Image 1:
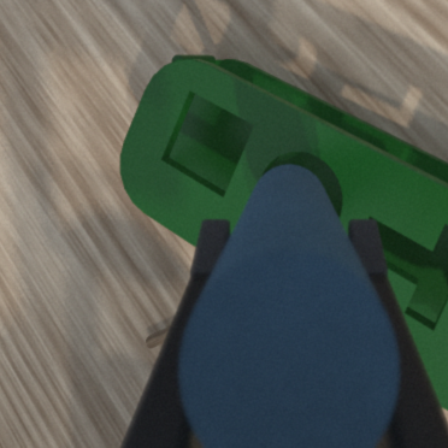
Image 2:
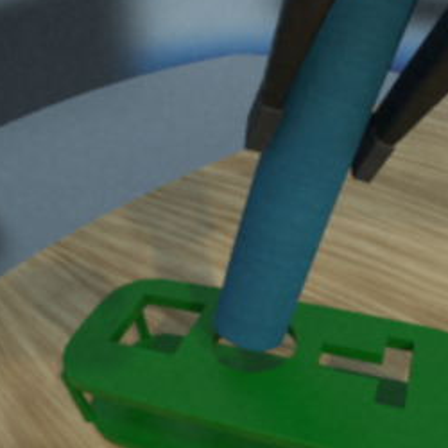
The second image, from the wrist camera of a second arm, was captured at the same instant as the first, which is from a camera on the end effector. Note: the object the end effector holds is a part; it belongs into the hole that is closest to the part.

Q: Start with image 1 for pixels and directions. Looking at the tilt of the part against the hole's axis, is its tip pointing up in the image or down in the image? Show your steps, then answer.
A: Tip at (289, 203)
50 mm back along its center line: (289, 237)
If it were straight, that would be at (218, 257)
The difference has a component of 23.7 px up in the image
At about 4.44 px/mm, that's 23.7 / 4.44 = 5.3 mm
Its rear end leans asin(5.3 / 50) = 6° that way, so its tip points down in the image
Answer: down

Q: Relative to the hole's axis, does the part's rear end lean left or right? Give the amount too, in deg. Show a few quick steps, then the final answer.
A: Tip at (289, 203)
50 mm back along its center line: (289, 237)
If it were straight, that would be at (218, 257)
The difference has a component of 65.5 px right
At about 4.01 px/mm, that's 65.5 / 4.01 = 16.3 mm
Its rear end leans asin(16.3 / 50) = 19° that way, so its tip points left
Answer: right, 19°

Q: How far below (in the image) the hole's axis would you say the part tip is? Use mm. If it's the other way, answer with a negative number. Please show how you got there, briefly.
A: Tip at (289, 203), hole at (299, 196)
Gap along the axis ≈ 6.9 mm
Pushed straight in, it lands at (295, 198)
Its miss has a component of 2.1 px down in the image
Scale that way ≈ 3.07 px/mm
Offset = 2.1 / 3.07 = 0.7 mm
Answer: 0.7

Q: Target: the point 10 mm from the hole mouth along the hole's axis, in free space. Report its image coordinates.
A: (289, 204)

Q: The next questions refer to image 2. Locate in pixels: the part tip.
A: (249, 327)

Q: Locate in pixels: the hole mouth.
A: (253, 340)

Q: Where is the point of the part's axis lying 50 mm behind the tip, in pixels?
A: (295, 185)

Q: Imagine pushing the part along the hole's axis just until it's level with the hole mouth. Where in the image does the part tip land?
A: (250, 342)

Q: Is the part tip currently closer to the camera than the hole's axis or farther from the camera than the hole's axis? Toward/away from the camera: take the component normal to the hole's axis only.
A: closer

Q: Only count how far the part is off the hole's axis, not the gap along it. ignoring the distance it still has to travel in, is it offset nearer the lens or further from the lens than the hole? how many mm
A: nearer the lens, 0.7 mm
